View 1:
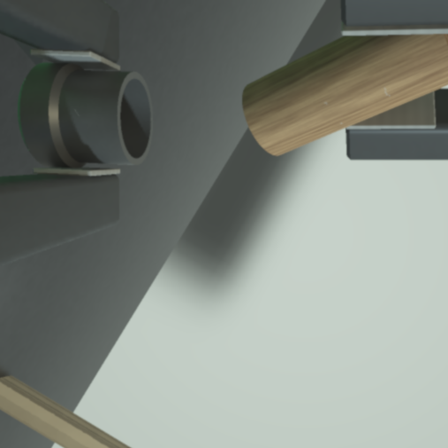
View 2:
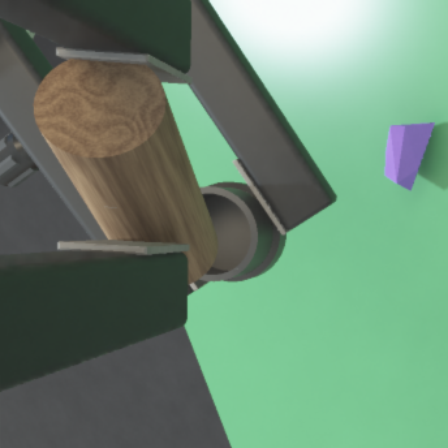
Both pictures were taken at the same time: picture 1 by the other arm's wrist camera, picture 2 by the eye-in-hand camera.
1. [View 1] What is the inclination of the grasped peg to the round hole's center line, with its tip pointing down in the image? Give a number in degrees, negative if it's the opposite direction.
23
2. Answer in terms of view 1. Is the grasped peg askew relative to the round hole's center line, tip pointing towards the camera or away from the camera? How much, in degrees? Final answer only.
21 degrees away
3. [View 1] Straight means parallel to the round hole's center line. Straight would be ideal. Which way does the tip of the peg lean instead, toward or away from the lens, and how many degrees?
Away from the lens, 21°
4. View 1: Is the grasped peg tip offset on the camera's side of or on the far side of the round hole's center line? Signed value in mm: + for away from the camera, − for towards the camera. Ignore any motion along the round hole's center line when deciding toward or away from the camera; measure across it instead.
2
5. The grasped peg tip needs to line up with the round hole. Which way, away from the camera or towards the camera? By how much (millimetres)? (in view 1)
2 mm towards
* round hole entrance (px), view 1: [136, 119]
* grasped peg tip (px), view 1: [265, 119]
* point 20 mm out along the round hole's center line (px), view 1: [215, 122]
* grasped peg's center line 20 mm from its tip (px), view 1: [336, 87]
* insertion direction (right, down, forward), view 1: [-0.99, -0.05, 0.09]
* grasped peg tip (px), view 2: [170, 246]
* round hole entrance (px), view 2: [210, 234]
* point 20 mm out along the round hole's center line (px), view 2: [180, 237]
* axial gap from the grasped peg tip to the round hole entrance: 32 mm
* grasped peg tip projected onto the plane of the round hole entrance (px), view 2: [220, 239]
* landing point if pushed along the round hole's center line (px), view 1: [140, 114]
